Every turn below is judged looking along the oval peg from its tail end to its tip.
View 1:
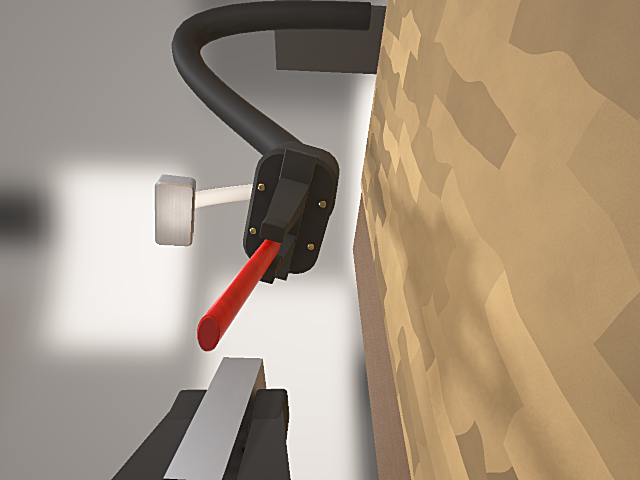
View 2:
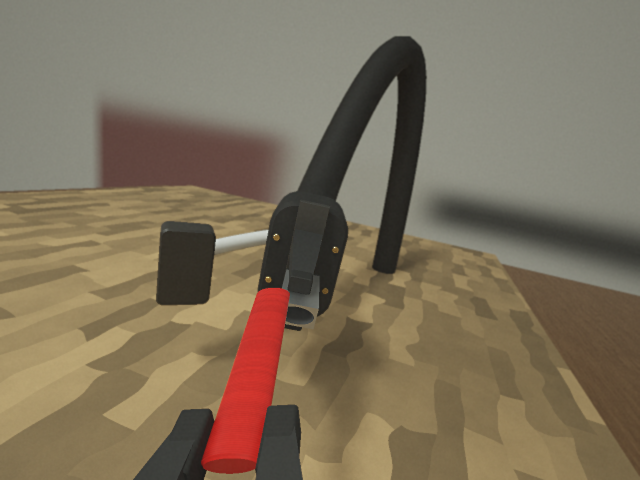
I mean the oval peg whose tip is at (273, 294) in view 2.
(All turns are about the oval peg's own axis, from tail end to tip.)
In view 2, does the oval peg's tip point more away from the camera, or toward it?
Away
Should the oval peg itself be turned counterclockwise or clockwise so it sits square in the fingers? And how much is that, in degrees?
0.0 degrees
